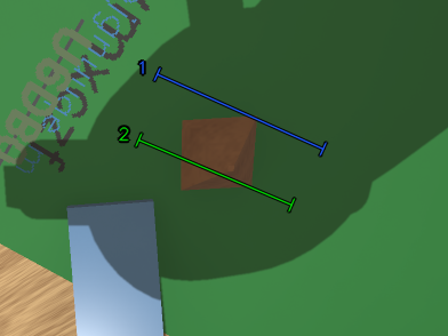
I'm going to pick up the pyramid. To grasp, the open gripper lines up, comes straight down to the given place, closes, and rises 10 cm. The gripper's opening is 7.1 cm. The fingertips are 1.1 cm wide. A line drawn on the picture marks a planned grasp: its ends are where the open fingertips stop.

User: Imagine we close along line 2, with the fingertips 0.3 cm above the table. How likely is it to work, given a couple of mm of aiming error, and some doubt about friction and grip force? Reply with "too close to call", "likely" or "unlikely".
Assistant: unlikely
